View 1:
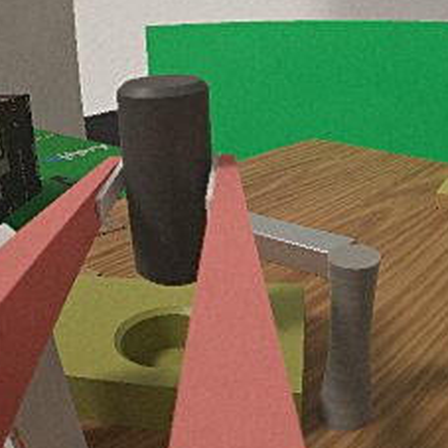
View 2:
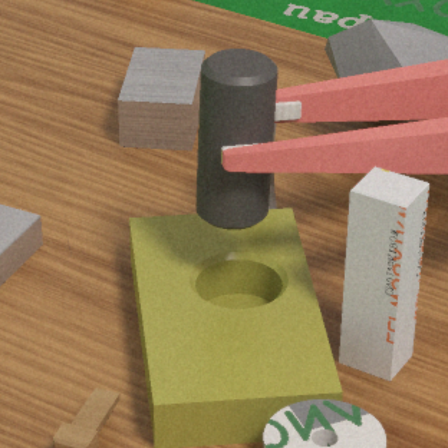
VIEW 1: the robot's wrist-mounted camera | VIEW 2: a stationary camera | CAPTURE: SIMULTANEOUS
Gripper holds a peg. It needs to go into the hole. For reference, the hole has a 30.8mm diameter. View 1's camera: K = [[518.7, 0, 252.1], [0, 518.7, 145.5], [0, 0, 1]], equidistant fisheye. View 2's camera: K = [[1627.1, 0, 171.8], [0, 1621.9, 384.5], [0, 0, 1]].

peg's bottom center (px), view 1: (177, 267)
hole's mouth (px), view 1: (166, 334)
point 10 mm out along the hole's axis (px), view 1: (162, 309)
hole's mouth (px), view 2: (238, 279)
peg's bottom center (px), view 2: (231, 213)
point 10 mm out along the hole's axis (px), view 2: (239, 256)
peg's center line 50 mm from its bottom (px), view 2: (238, 82)
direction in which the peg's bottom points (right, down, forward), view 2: [-0.02, 0.80, 0.61]
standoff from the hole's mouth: 24.0 mm
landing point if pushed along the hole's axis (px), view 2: (231, 270)
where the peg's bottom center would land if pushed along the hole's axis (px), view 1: (184, 331)
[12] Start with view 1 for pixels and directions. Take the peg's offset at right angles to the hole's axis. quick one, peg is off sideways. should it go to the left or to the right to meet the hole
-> to the left
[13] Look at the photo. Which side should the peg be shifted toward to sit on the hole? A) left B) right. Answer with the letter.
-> A
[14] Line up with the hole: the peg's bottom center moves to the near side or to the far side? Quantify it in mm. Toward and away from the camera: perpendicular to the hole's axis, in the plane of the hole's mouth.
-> near side, 0.2 mm
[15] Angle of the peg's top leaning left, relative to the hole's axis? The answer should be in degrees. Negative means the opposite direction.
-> -1
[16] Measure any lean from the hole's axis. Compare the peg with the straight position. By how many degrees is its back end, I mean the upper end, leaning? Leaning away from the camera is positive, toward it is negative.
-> -3°
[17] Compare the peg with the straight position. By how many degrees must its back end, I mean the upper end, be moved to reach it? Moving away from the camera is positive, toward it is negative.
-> +3°
